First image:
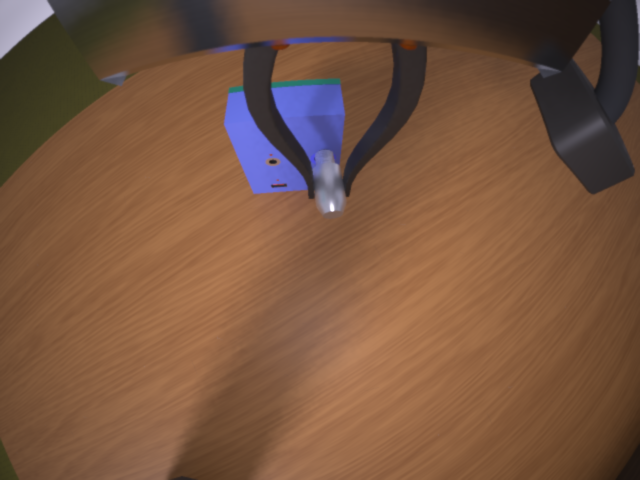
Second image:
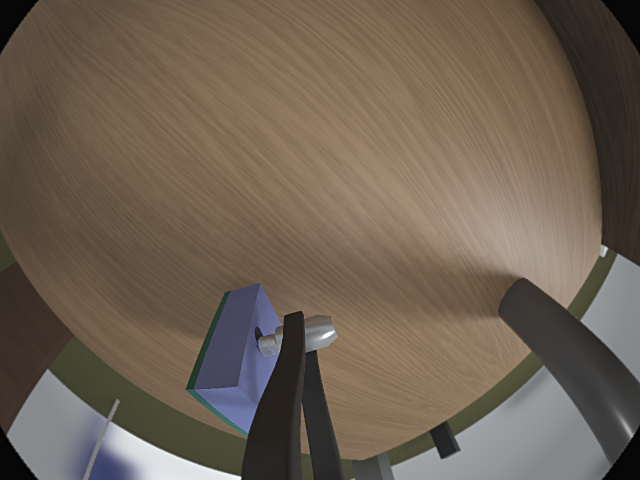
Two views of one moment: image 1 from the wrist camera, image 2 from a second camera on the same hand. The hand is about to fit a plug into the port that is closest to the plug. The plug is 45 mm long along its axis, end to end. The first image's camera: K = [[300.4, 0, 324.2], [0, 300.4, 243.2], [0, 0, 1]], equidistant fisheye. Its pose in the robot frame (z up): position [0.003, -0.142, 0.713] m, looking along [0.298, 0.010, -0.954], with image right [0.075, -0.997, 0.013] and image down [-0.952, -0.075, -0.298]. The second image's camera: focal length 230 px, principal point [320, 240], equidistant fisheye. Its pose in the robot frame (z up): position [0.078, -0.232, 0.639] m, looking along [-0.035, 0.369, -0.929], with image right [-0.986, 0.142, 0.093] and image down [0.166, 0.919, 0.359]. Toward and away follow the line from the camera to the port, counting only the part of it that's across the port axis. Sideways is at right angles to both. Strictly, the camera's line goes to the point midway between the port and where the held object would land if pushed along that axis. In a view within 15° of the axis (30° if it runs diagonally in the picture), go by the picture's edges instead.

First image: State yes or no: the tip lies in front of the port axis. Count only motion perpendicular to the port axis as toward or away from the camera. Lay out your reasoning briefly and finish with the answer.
The first image: tip at [323, 152], port at [323, 158]
The second image: tip at [260, 347], port at [259, 336]
Let g be the gap along the axis, d the offset away from the first image's camera, and s the offset to the right in the first image
s ≈ 0.6 mm
In the first image it looks -3.7 mm out along the axis: 0.83 g + 0.55 d = -3.7
In the second image it looks 6.8 mm across the axis (down is positive): -0.7 d - 0.71 s = 6.8
Solving: g = 2.4 mm, d = -10.3 mm
So: Yes
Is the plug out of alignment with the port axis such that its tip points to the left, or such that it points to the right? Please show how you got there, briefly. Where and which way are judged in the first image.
Tip at [323, 152]
30 mm back along its center line: [329, 192]
If it were straight, that would be at [327, 192]
The difference has a component of 2.6 px to the right
At about 1.62 px/mm, that's 2.6 / 1.62 = 1.6 mm
Its back end leans asin(1.6 / 30) = 3° that way, so its tip points to the left
So: Left
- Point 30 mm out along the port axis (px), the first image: [326, 196]
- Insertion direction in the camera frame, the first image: [-0.07, -0.95, 0.30]
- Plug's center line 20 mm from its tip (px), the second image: [291, 339]
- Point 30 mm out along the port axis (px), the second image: [304, 325]
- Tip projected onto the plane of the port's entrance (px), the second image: [257, 348]
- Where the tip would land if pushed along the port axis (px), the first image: [323, 150]
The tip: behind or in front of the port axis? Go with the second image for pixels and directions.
In front
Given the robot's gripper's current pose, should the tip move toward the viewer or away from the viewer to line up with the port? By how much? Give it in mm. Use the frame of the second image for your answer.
7.6 mm away
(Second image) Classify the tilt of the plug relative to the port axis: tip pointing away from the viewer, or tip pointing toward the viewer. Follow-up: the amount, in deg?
2 degrees away
